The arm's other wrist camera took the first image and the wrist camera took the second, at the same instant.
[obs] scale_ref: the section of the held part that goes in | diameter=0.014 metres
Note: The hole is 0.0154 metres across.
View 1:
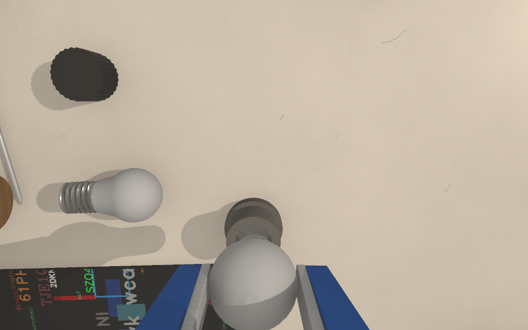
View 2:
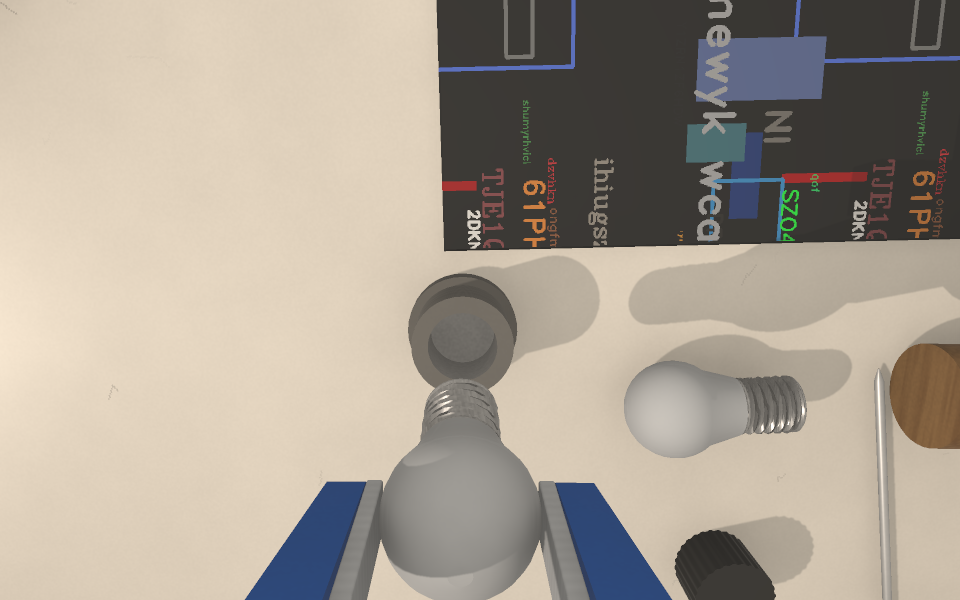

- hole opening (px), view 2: [462, 347]
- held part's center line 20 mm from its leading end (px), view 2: [460, 476]
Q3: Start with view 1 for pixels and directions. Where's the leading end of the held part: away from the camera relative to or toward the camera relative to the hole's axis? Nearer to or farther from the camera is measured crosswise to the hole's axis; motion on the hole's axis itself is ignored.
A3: toward
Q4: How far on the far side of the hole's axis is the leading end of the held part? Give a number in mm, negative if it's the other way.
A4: -5.9
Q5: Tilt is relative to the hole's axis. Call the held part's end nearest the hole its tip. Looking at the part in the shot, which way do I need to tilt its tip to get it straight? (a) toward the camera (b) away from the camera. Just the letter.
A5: a
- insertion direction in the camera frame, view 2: [-0.01, -0.20, 0.98]
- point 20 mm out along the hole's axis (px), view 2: [462, 374]
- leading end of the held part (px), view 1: [253, 253]
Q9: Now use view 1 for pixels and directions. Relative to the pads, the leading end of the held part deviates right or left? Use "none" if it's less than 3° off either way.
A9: none
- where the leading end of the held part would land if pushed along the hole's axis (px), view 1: [254, 229]
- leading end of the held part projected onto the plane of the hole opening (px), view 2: [461, 372]
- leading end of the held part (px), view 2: [460, 409]
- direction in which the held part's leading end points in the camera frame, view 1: [-0.01, -0.02, 1.00]
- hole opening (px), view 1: [253, 242]
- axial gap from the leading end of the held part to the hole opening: 22.5 mm
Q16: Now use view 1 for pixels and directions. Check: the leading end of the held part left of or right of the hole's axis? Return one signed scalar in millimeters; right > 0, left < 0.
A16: 0.2
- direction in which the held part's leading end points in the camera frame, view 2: [-0.01, -0.37, 0.93]
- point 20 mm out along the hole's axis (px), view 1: [253, 266]
